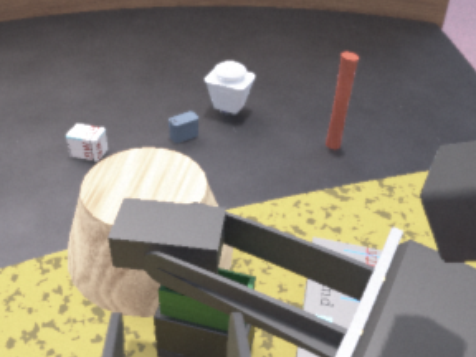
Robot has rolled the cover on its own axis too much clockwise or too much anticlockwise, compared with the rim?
anticlockwise
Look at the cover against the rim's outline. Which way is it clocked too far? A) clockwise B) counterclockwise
B
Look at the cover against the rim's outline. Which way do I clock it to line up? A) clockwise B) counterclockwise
A
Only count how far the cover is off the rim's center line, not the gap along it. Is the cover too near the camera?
No
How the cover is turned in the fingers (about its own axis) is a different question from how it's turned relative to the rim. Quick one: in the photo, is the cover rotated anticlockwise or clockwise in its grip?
It's rotated anticlockwise in its grip.
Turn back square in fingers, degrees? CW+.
+19°
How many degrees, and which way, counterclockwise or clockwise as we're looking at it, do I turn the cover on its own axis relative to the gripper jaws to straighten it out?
19 degrees clockwise
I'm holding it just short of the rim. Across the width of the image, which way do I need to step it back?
To the right.
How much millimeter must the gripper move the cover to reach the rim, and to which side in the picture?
19.0 mm to the right
